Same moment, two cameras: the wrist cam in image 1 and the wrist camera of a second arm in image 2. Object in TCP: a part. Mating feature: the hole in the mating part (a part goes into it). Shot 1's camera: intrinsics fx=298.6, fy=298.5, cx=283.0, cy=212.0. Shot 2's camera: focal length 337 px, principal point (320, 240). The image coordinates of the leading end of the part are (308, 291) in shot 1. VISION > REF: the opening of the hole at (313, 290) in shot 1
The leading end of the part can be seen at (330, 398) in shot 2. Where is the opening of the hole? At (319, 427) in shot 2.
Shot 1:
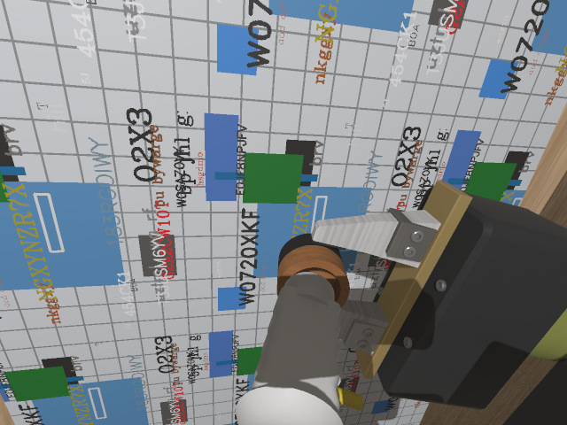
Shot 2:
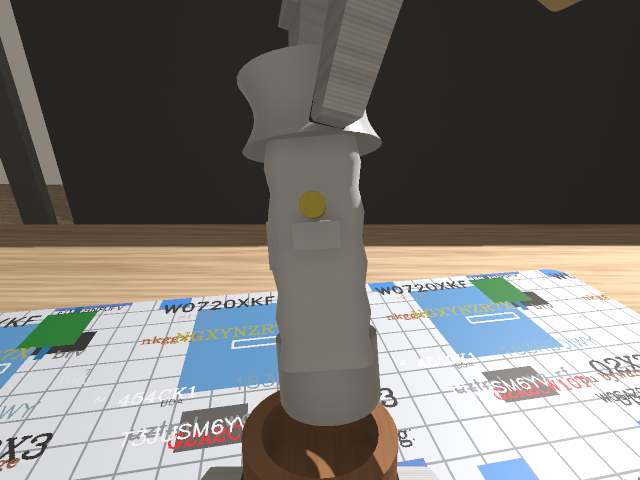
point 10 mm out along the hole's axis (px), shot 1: (315, 306)
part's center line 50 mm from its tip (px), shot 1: (289, 414)
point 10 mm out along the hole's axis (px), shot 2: (319, 383)
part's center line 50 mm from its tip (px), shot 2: (313, 161)
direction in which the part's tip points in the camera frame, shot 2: [0.07, 1.00, 0.03]
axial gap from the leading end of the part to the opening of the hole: 0.45 cm
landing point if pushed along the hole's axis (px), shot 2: (330, 417)
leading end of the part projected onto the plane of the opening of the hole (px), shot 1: (308, 285)
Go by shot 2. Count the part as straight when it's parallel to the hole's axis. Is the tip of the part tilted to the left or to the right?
The tip is tilted to the right.
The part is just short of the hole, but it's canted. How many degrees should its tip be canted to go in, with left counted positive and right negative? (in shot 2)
+4.4°
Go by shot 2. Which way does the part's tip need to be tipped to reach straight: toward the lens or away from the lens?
Away from the lens, by 8.6°.
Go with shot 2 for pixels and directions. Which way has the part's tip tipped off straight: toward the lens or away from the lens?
Toward the lens, by 8.6°.
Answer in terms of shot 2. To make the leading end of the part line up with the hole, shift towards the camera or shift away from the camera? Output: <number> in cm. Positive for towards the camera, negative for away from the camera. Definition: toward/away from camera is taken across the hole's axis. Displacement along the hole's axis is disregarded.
0.30
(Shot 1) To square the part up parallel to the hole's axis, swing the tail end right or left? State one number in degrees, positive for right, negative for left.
9.6
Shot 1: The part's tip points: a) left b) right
b
